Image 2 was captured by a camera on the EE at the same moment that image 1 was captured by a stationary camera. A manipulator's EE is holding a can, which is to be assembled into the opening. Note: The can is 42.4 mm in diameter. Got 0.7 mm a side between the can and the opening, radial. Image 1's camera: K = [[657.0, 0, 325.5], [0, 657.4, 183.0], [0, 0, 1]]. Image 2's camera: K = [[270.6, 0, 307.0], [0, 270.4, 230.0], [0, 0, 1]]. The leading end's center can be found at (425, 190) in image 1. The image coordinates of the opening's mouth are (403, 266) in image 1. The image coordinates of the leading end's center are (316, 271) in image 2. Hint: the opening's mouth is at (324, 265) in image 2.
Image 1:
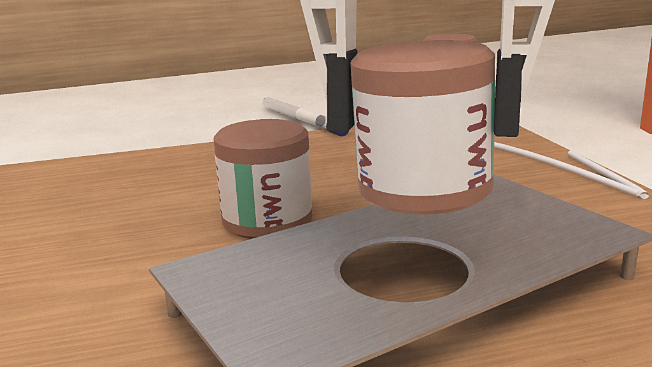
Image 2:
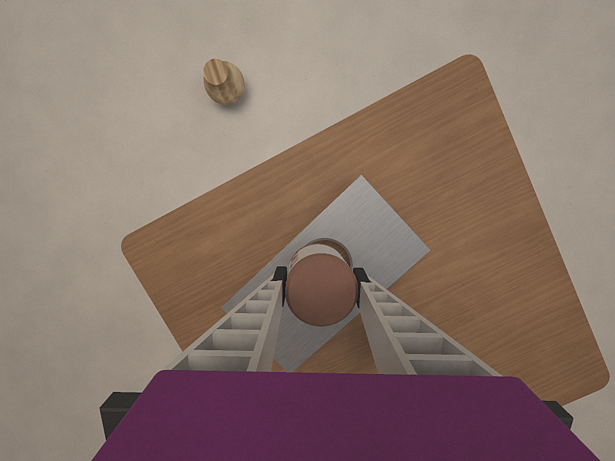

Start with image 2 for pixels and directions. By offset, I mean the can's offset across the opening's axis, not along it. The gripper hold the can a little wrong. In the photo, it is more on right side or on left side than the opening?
Left side

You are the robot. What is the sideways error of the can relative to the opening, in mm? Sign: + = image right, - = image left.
-7.2 mm

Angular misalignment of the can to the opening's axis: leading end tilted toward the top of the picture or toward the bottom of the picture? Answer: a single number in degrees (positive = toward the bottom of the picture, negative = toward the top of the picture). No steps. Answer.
0

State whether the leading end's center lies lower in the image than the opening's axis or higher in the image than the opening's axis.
higher

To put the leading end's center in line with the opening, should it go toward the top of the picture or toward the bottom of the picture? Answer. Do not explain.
down

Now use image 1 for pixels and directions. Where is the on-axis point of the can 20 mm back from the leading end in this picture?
(423, 130)

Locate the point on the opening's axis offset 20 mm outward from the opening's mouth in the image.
(403, 213)

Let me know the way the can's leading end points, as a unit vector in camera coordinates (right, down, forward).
[0.08, 0.94, 0.34]

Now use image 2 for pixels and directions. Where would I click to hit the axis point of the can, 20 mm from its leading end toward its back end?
(318, 279)

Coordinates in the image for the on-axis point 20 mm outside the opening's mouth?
(325, 272)

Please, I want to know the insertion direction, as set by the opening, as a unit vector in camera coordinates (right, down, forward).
[0.01, -0.13, 0.99]

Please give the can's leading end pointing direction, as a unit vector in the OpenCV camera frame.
[-0.04, -0.13, 0.99]

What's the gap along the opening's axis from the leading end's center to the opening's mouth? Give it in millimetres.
29.9 mm

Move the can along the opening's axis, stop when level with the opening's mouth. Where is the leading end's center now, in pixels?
(315, 261)

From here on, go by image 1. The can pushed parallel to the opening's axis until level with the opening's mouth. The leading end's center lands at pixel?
(423, 273)

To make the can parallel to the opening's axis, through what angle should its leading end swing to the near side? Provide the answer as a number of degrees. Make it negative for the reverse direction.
0
